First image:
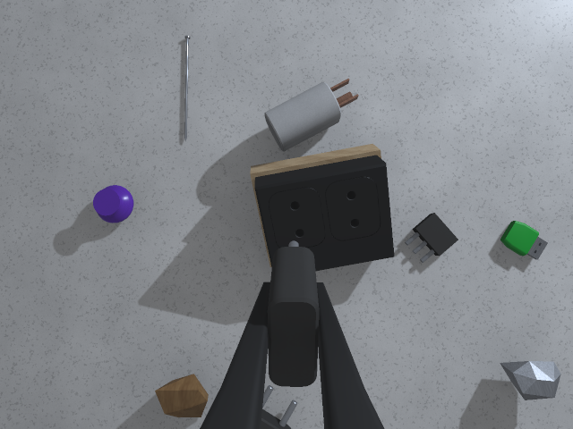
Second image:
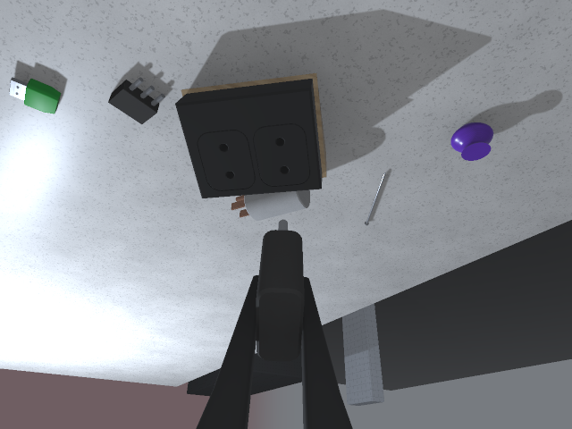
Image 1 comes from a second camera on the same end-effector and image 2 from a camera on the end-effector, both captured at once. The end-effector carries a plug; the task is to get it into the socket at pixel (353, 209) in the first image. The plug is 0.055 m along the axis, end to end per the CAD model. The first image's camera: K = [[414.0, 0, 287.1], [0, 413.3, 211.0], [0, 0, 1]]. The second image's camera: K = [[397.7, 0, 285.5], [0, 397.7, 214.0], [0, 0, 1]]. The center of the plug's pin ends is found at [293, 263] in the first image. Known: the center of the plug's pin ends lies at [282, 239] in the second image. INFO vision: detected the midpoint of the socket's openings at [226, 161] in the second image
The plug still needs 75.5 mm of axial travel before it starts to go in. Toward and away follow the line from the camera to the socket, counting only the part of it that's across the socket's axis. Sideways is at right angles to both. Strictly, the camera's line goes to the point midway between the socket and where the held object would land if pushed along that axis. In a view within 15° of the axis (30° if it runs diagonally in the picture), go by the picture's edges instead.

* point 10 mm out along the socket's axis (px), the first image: [356, 215]
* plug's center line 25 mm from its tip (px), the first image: [293, 294]
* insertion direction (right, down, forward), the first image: [-0.06, -0.36, 0.93]
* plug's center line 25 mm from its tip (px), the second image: [281, 273]
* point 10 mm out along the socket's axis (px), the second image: [223, 168]
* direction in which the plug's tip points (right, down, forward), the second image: [0.01, -0.52, 0.86]
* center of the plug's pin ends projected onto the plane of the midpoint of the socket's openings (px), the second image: [294, 170]
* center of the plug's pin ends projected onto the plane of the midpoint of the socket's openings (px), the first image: [285, 206]
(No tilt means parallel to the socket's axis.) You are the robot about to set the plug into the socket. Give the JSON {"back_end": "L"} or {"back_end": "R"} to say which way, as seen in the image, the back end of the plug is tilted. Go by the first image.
{"back_end": "L"}
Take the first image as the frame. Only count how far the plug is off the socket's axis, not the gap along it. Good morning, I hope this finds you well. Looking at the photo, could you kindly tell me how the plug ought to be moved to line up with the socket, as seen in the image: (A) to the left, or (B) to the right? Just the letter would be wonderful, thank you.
B
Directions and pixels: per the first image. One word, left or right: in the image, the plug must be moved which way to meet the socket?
right
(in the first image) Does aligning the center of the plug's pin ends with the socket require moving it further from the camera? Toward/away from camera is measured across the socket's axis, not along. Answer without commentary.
yes
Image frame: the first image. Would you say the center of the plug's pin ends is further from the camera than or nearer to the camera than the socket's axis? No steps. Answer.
nearer
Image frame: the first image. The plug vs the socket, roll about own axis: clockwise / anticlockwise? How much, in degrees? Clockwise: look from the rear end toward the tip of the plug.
9.9° clockwise
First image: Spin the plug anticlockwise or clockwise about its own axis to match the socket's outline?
anticlockwise
